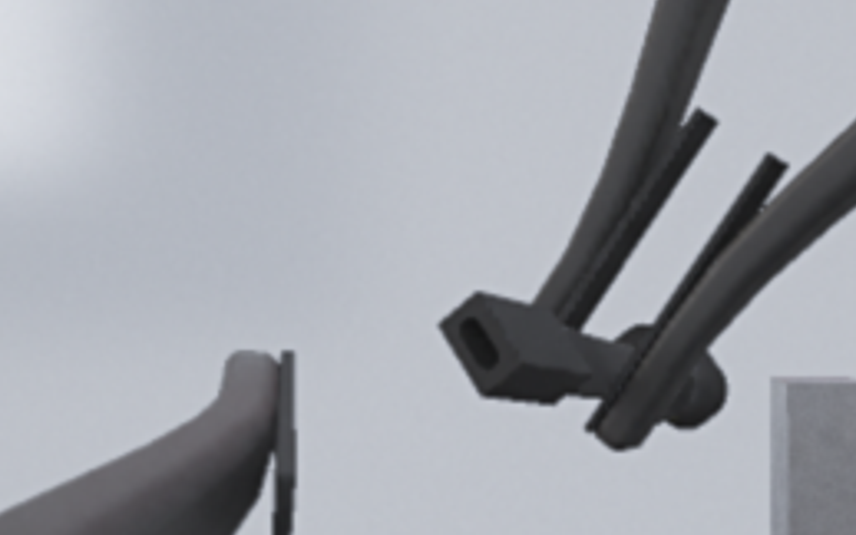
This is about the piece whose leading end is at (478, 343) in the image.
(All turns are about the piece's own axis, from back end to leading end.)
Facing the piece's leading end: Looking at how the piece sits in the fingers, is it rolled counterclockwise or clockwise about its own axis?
clockwise

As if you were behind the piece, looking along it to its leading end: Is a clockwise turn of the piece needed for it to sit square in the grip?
yes

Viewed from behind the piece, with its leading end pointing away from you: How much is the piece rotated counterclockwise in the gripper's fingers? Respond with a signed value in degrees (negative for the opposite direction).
18

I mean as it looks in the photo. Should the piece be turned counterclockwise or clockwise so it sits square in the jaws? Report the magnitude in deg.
counterclockwise, 18 degrees
